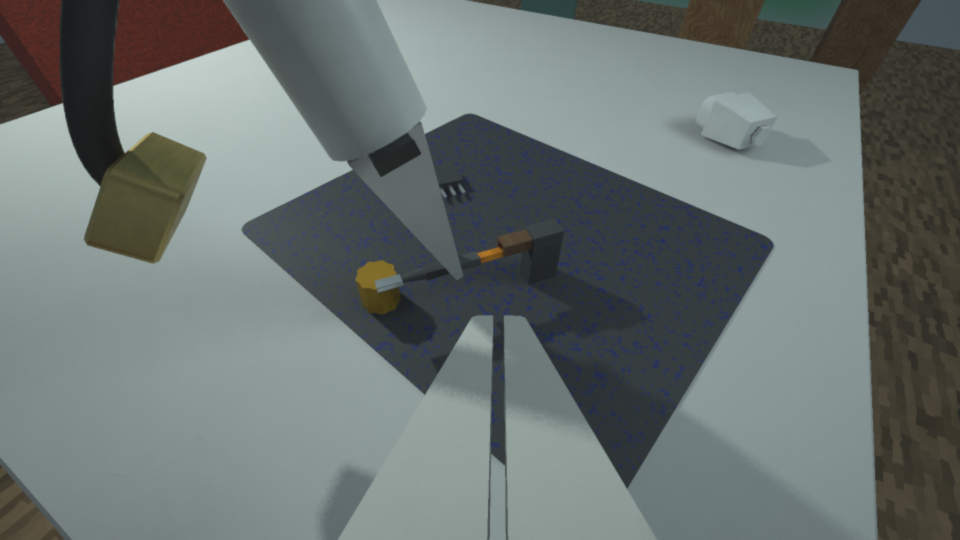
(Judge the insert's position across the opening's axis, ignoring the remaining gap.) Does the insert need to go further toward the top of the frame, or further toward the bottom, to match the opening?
Further toward the top
